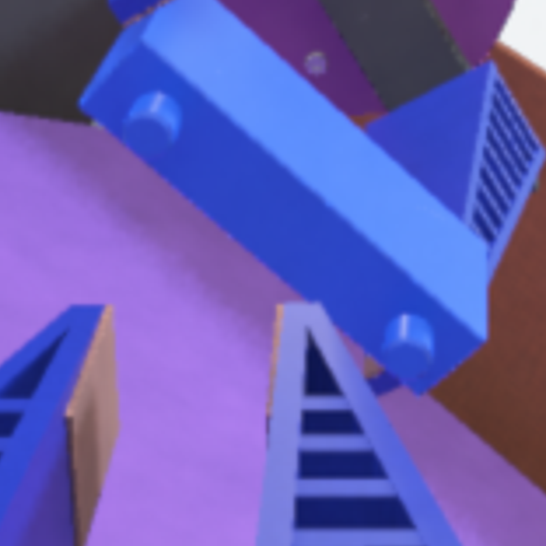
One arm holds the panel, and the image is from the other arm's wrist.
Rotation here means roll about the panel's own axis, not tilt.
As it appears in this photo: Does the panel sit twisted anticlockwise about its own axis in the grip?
yes
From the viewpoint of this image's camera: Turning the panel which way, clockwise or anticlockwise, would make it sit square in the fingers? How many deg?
clockwise, 16°
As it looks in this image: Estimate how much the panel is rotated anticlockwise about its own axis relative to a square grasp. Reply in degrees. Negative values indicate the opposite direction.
16
